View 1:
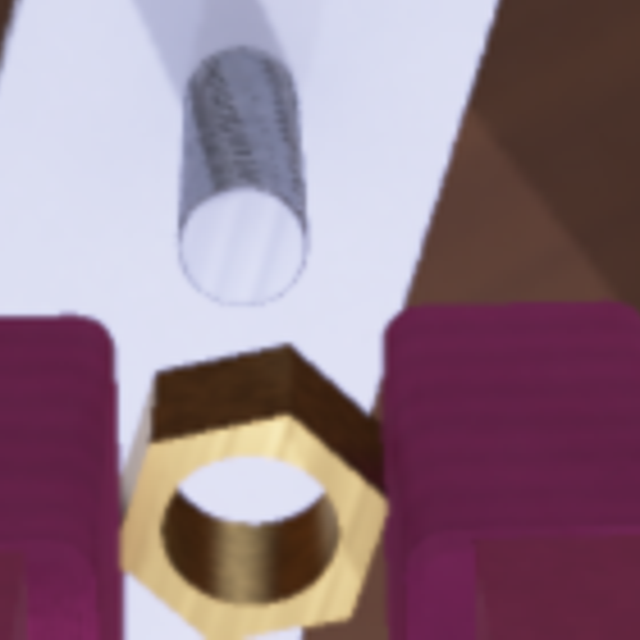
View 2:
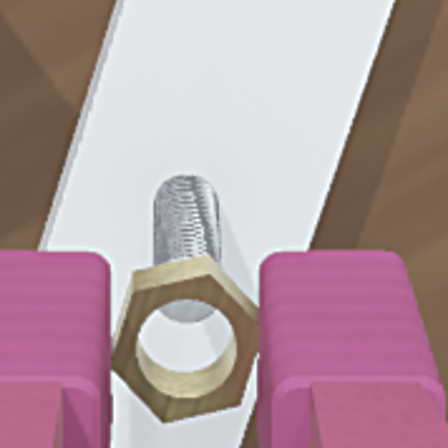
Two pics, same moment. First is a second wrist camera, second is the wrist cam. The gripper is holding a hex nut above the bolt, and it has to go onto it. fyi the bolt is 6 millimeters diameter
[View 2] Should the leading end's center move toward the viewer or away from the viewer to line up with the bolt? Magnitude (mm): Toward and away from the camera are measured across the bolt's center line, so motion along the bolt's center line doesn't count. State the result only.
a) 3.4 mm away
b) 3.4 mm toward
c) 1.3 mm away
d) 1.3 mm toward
a

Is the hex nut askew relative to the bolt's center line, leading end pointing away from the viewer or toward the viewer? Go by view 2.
away

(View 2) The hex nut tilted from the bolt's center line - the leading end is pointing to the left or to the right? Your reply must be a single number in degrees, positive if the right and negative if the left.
-1
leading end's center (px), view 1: (252, 450)
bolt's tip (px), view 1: (242, 247)
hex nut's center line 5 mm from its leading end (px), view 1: (250, 530)
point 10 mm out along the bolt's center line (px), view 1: (243, 349)
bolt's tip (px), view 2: (187, 291)
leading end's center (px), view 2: (184, 324)
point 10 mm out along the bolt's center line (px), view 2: (188, 353)
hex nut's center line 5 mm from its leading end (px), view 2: (186, 348)
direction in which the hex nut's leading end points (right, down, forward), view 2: [-0.02, -0.03, 1.00]
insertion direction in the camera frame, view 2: [0.00, -0.18, 0.98]
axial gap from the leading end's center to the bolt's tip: 12.0 mm
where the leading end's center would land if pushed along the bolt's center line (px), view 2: (184, 252)
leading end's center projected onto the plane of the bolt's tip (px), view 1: (250, 319)

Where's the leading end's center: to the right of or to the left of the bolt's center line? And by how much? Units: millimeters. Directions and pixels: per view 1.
right, 0.3 mm
